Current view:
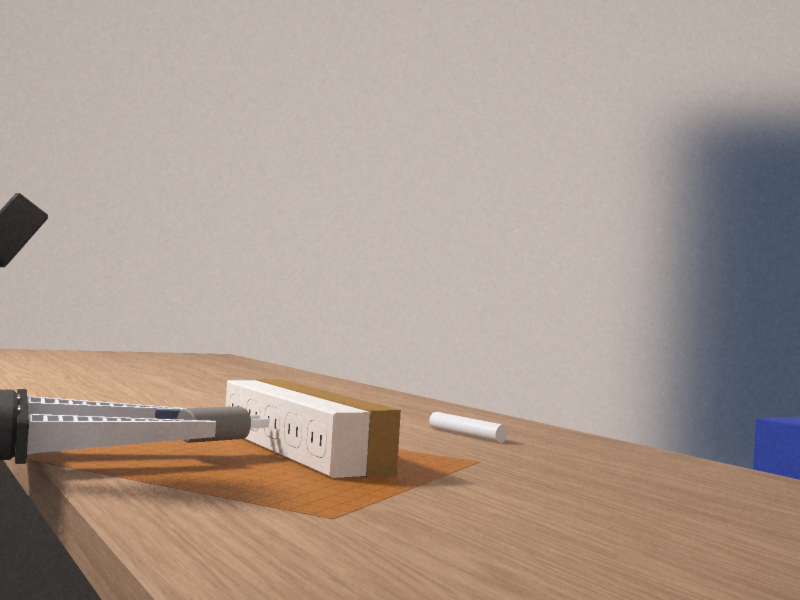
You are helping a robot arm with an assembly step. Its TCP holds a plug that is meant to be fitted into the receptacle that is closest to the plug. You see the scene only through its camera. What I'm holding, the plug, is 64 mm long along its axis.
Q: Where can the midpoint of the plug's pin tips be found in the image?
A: (264, 421)

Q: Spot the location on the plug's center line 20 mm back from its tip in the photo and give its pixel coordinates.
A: (240, 422)

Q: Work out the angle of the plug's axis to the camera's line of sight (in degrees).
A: 56

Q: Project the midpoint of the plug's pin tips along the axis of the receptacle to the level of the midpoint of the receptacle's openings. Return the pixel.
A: (271, 420)

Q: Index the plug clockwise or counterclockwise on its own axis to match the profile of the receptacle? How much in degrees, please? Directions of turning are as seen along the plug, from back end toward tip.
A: 4° counterclockwise

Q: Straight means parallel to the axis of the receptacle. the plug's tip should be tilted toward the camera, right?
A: yes

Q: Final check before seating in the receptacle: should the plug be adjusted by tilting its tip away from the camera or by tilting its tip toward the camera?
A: It should be adjusted by tilting its tip 11° toward the camera.
